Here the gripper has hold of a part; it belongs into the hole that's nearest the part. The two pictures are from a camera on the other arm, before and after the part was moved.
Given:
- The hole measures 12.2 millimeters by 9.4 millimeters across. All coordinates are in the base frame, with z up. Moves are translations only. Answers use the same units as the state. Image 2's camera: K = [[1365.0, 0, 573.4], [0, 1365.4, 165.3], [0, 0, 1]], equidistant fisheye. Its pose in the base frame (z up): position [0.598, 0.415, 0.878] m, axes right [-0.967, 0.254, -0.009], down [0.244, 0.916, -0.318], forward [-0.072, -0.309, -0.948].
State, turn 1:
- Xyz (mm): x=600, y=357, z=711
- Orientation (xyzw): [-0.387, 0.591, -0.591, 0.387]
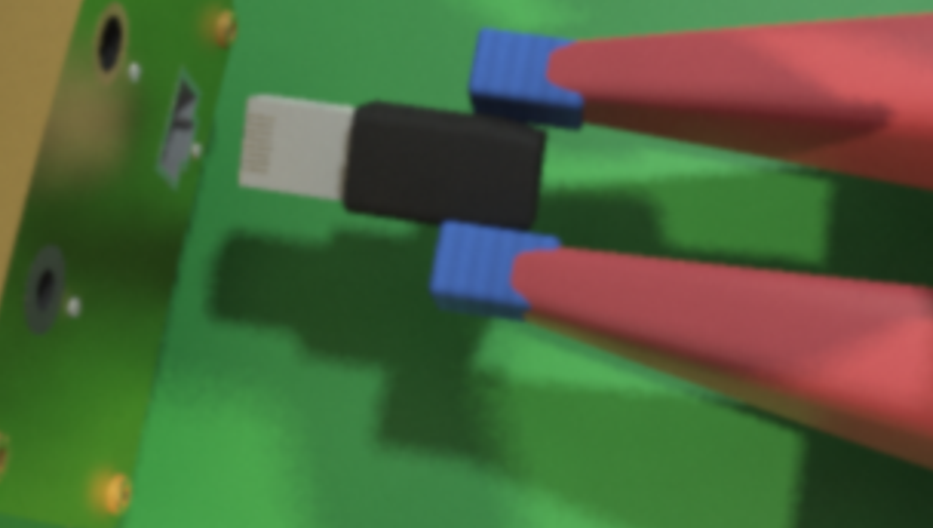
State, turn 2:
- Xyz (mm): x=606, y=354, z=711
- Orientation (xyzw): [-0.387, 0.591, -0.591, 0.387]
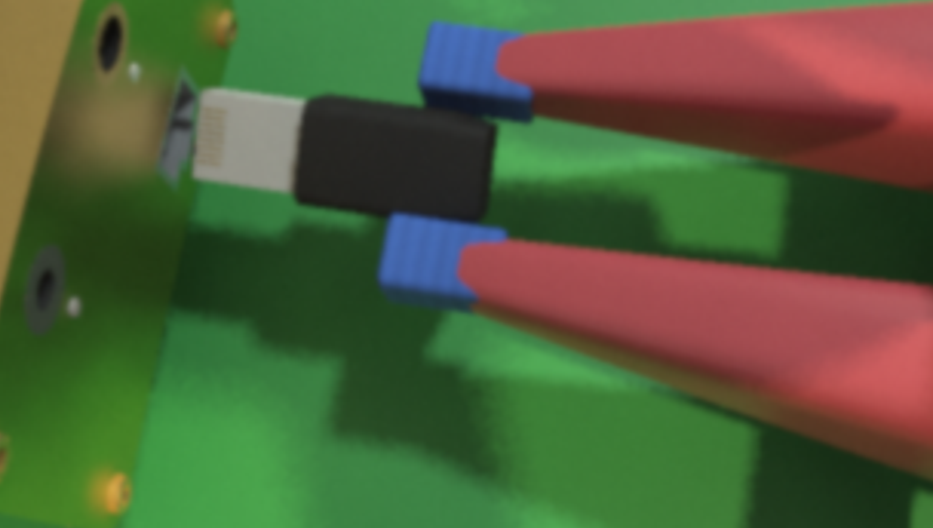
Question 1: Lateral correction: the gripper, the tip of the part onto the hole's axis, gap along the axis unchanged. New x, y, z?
x=606, y=355, z=714

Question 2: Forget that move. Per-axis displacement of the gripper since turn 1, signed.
x=6, y=-3, z=0

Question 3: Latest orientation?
[-0.387, 0.591, -0.591, 0.387]
